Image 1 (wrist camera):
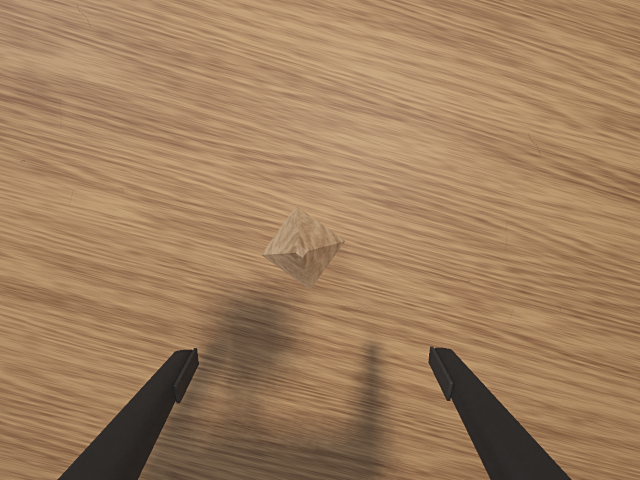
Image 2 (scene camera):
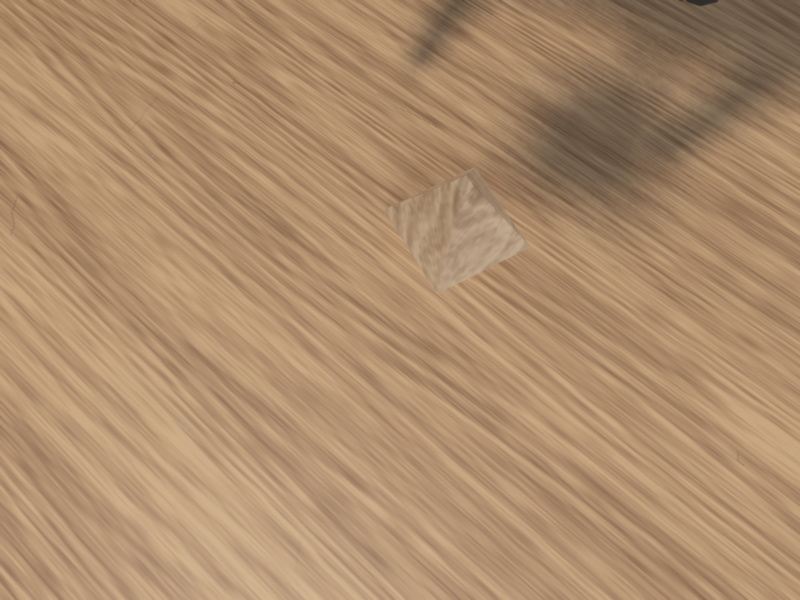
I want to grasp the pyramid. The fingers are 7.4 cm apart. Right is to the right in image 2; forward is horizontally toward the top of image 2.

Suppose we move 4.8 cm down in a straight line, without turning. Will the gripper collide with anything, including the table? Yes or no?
No
